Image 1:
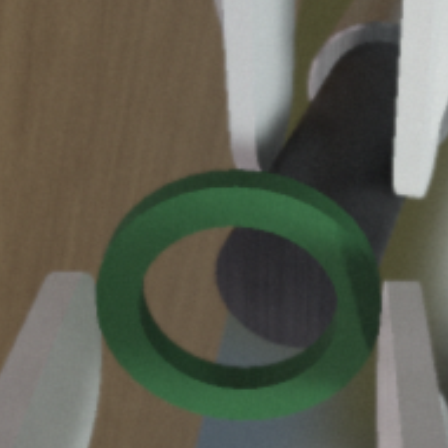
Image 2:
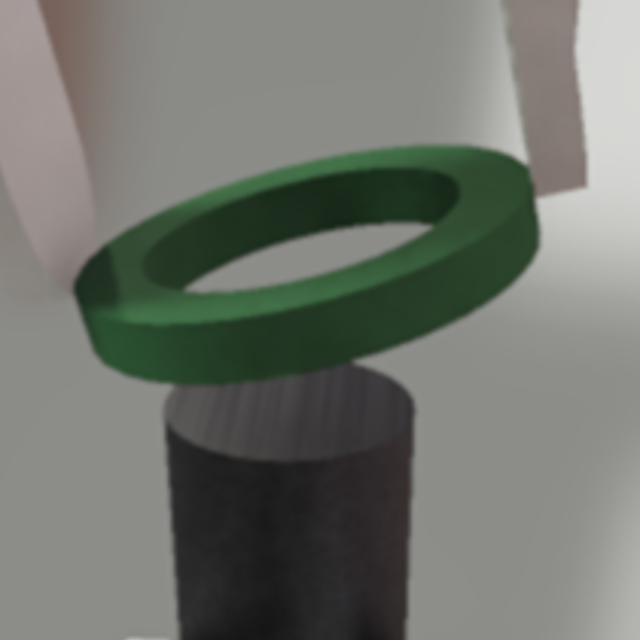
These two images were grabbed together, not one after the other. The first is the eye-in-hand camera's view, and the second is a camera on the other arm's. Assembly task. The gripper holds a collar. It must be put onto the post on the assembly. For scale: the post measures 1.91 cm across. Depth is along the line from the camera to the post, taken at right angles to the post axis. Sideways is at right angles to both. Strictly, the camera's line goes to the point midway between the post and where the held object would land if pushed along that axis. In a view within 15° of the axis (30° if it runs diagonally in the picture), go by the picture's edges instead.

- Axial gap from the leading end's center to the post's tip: 12 mm
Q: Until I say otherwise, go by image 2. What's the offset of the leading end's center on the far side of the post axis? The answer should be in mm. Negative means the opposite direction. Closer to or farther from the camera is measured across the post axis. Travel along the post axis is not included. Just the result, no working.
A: -7
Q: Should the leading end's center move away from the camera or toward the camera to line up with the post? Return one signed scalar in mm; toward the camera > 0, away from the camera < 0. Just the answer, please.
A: -7
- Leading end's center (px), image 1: [241, 290]
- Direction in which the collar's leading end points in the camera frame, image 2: [0.22, 0.81, 0.54]
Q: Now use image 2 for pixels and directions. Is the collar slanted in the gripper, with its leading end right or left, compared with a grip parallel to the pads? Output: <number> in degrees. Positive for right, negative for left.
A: 0
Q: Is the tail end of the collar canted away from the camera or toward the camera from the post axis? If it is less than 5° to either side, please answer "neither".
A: neither
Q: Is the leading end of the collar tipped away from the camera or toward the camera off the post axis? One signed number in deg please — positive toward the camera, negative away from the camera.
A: 1
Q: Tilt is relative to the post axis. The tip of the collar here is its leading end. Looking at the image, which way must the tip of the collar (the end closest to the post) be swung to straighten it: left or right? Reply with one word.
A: left
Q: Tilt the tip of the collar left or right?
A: Left
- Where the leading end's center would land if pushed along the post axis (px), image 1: [271, 236]
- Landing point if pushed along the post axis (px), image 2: [315, 444]
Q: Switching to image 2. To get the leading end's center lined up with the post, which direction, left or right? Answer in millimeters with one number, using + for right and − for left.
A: -2
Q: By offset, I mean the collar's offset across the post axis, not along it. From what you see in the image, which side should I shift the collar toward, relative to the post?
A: The left
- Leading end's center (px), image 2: [314, 284]
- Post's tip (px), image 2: [289, 404]
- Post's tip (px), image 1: [289, 285]
